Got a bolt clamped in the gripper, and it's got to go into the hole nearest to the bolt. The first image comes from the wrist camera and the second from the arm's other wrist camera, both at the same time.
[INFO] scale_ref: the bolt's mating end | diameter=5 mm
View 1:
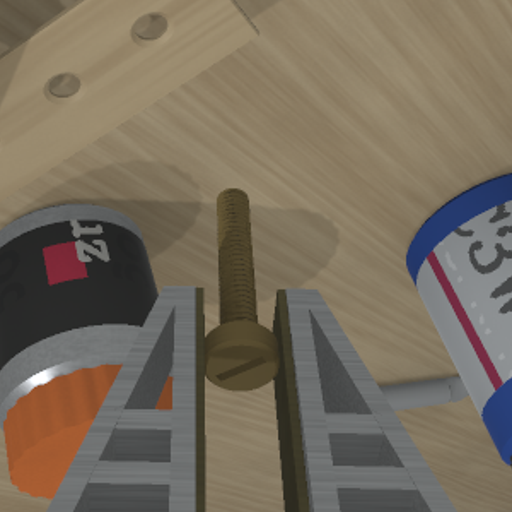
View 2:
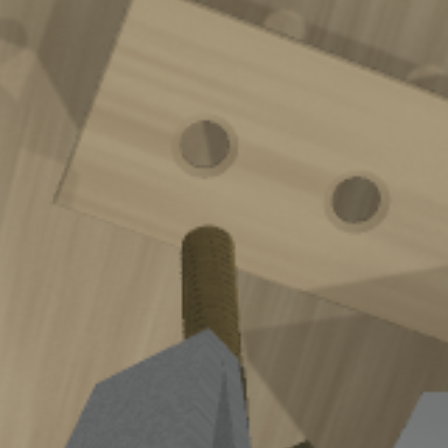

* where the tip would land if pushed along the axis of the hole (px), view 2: (189, 126)
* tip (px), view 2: (207, 244)
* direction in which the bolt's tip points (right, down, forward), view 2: [0.01, -0.61, 0.79]
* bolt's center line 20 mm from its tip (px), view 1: (237, 295)
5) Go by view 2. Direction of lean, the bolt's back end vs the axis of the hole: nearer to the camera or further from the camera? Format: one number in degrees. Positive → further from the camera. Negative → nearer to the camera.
+19
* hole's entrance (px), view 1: (152, 30)
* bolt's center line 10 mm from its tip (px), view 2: (210, 317)
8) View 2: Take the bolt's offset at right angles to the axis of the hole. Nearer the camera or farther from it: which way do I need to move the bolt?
Farther from it.
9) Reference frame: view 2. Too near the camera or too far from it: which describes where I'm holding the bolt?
Too near the camera.
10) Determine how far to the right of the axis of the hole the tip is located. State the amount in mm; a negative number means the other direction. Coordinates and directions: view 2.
-1.5
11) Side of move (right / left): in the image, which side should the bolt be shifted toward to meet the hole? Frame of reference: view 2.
Right
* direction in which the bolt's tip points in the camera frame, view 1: [0.01, -0.61, 0.79]
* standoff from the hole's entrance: 40.9 mm
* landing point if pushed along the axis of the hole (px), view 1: (169, 27)
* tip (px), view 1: (232, 199)
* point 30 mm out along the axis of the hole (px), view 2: (220, 229)
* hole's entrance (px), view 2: (204, 146)
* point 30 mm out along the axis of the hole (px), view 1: (194, 151)
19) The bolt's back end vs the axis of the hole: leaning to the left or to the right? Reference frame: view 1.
left
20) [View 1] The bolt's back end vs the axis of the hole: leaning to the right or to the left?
left
